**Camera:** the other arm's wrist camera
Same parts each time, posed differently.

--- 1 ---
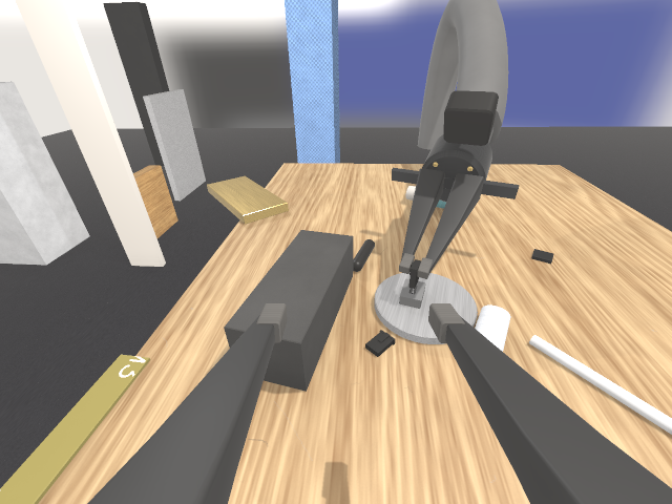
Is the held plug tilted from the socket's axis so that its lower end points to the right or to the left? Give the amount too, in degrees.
right, 1°
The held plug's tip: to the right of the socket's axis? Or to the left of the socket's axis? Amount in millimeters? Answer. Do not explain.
0 mm
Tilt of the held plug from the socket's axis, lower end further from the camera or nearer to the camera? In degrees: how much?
further, 1°
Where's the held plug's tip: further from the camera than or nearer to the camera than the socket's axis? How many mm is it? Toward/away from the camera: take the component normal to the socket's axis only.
nearer, 5 mm
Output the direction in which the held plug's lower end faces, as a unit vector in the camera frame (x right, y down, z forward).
[0.04, 0.84, 0.54]

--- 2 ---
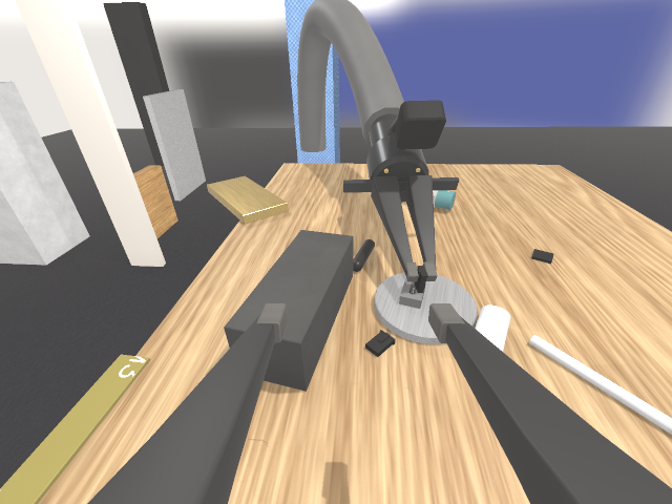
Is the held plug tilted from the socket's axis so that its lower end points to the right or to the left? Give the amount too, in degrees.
left, 4°
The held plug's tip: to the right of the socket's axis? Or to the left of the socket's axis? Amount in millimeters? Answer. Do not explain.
right, 4 mm
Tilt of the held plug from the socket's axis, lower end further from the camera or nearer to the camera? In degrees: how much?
further, 3°
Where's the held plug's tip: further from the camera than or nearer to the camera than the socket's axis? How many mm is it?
further, 2 mm
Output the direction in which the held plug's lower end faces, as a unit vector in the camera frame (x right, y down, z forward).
[-0.03, 0.81, 0.58]

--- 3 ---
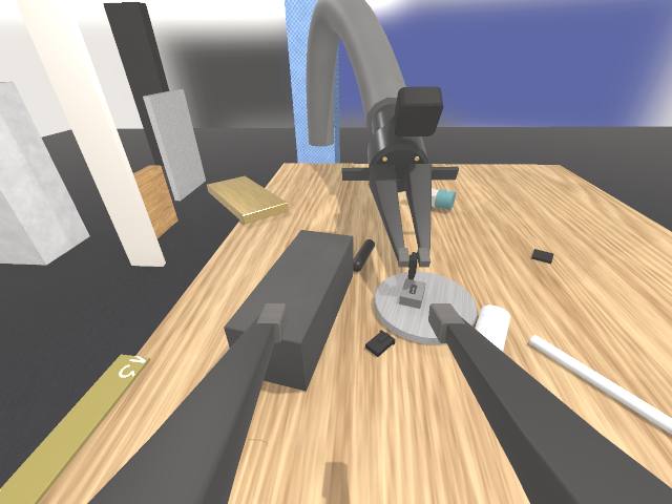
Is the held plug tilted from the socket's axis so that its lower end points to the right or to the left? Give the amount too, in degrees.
right, 1°
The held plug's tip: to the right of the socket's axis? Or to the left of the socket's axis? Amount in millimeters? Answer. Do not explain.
left, 3 mm
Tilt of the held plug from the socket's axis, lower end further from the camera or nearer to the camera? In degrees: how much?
nearer, 2°
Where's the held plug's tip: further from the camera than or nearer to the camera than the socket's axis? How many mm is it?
further, 5 mm
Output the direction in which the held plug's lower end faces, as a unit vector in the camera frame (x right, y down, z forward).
[0.03, 0.87, 0.49]

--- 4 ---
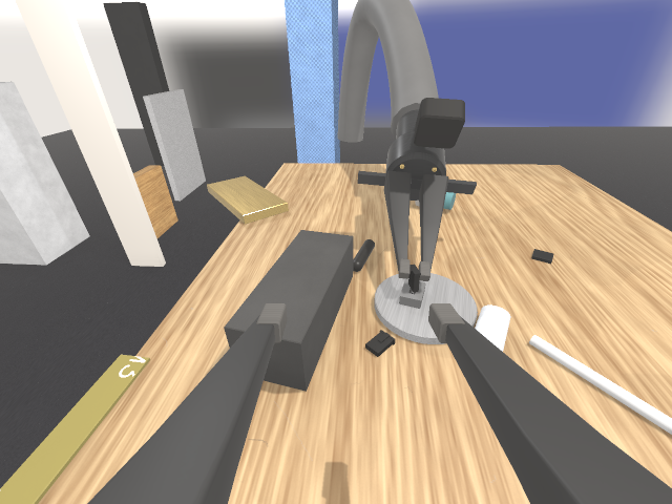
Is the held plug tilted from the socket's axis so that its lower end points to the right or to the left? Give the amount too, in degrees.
right, 3°
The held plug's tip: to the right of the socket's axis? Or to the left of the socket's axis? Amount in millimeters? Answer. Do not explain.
0 mm
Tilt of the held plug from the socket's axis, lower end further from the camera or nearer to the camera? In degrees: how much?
nearer, 1°
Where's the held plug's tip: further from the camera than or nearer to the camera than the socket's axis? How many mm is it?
0 mm
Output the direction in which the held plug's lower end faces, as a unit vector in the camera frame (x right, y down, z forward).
[0.07, 0.86, 0.51]

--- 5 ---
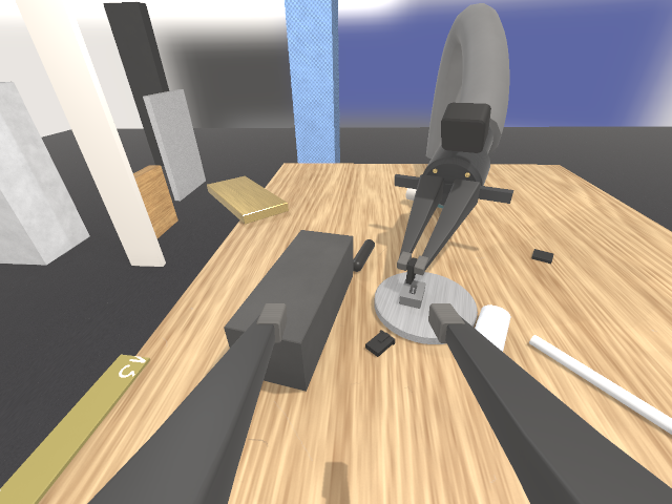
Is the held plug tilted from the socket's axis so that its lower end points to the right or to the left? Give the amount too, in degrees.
0°
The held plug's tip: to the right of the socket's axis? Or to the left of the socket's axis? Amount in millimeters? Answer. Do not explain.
left, 3 mm
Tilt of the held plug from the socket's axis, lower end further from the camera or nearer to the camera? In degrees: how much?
nearer, 2°
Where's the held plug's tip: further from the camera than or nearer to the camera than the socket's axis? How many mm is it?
further, 11 mm
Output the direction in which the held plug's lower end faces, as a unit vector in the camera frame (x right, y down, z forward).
[0.01, 0.87, 0.50]

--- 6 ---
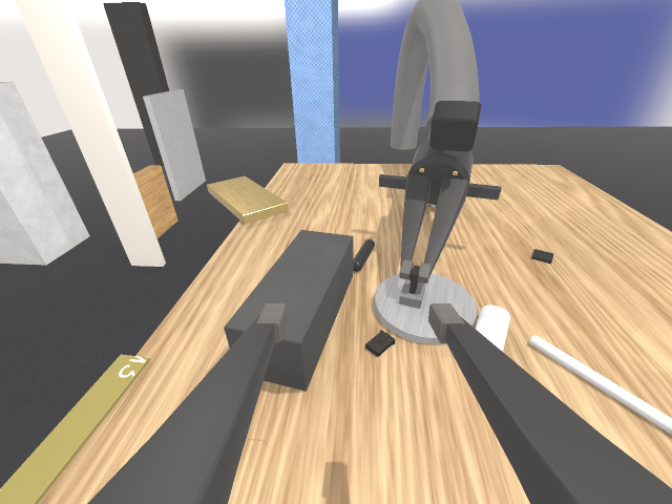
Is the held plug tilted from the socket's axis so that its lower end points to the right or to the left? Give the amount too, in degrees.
0°
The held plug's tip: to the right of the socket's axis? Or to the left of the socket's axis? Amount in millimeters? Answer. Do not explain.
0 mm
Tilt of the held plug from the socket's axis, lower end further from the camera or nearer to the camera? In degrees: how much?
0°
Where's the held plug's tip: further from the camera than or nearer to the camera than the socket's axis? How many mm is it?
0 mm
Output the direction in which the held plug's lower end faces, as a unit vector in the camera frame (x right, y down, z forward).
[0.02, 0.85, 0.53]

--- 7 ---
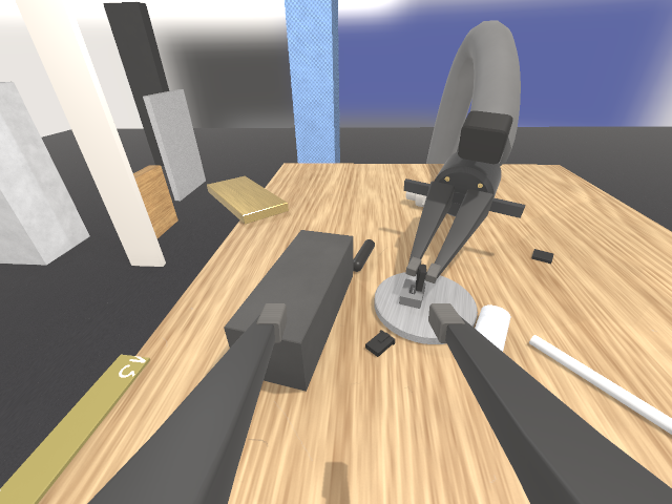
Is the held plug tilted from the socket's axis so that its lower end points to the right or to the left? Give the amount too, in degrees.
left, 5°
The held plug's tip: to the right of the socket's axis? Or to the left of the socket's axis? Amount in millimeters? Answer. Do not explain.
right, 4 mm
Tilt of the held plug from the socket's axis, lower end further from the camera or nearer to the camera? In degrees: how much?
nearer, 5°
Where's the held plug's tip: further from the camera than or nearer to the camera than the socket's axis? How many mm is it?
further, 3 mm
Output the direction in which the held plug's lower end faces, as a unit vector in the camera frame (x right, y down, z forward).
[-0.08, 0.87, 0.48]
